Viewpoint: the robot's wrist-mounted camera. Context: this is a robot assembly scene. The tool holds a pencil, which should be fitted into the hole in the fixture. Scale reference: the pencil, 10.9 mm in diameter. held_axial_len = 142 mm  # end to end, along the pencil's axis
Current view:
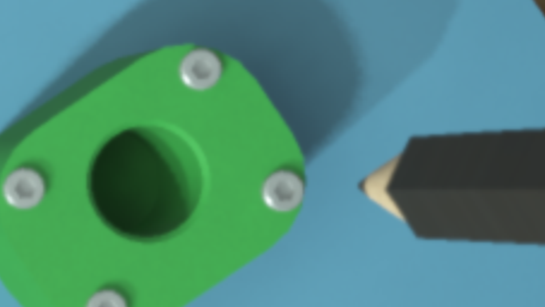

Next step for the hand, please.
It's lined up and straight, so push it straight in.
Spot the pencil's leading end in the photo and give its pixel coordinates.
(363, 185)
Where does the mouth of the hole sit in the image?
(148, 181)
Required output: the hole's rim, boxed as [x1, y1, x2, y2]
[92, 125, 204, 237]
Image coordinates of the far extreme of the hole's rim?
(204, 179)
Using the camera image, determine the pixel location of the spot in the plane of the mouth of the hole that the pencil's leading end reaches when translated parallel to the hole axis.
(148, 189)
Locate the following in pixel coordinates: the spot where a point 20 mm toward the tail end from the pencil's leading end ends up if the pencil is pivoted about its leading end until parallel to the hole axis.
(445, 184)
